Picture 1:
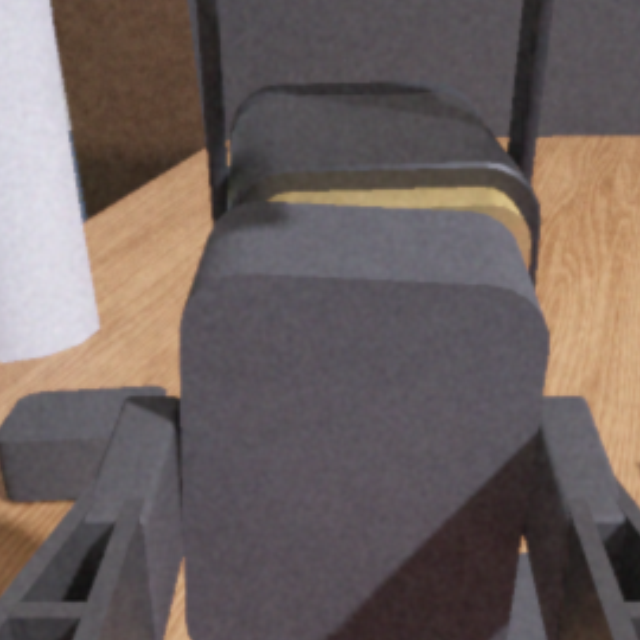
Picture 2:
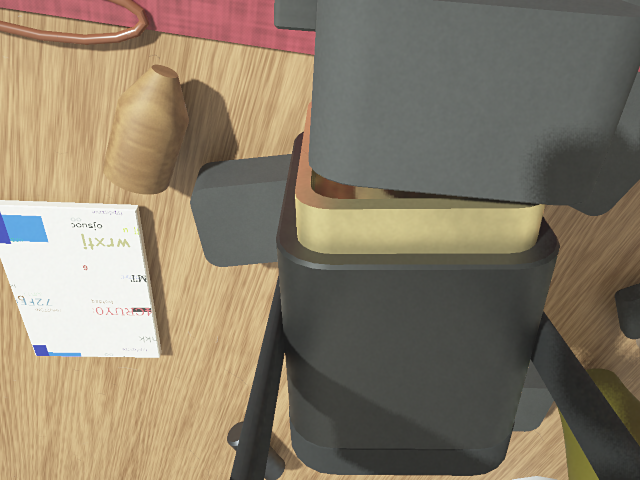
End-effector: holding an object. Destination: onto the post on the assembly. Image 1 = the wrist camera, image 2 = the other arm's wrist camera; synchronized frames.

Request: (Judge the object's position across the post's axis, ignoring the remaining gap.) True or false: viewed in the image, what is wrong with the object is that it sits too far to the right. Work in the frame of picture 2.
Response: True
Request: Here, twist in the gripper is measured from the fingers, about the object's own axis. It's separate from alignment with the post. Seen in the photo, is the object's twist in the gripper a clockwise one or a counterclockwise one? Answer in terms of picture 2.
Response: It's a clockwise twist.
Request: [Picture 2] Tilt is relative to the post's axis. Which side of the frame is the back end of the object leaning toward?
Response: Right
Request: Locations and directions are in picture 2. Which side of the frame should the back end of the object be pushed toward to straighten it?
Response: Left
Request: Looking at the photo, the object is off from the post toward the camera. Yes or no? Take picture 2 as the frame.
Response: No
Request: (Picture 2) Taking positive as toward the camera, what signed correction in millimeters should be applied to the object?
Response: +1.6 mm
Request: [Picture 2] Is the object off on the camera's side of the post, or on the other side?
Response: the other side
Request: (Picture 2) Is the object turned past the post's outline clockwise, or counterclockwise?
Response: clockwise
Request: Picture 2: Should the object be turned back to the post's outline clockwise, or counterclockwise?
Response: counterclockwise
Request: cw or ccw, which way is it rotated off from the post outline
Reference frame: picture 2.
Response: cw
